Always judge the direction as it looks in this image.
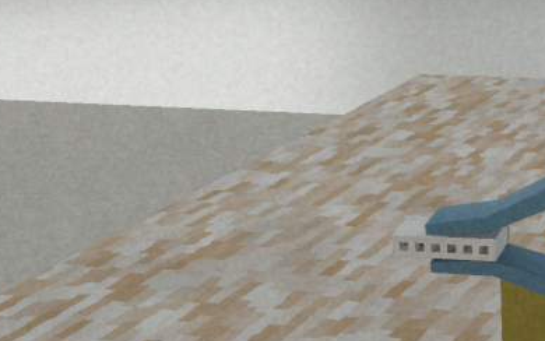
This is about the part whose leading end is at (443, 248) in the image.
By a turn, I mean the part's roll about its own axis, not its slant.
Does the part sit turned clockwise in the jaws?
yes

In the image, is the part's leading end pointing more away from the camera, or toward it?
toward
